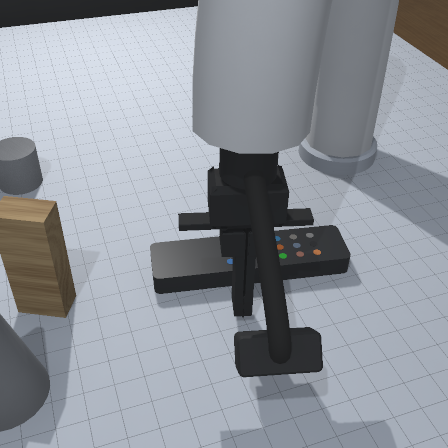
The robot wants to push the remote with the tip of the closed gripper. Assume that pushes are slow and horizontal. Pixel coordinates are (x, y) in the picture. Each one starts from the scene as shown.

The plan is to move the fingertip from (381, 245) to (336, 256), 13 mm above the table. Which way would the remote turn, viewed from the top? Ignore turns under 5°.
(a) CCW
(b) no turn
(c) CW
b

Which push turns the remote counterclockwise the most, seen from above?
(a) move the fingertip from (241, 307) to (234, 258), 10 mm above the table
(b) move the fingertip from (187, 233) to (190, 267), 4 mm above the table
(b)

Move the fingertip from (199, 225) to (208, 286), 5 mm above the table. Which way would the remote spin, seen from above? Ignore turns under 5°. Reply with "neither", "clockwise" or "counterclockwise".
counterclockwise

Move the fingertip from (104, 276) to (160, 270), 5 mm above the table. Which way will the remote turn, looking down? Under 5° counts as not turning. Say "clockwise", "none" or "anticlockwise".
none

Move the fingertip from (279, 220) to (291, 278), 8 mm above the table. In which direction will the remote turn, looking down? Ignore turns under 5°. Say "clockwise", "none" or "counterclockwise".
clockwise

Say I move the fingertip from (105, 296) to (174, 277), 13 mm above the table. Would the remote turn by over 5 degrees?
No

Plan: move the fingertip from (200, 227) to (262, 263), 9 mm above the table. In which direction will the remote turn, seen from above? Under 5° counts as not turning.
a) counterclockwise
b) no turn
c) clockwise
b
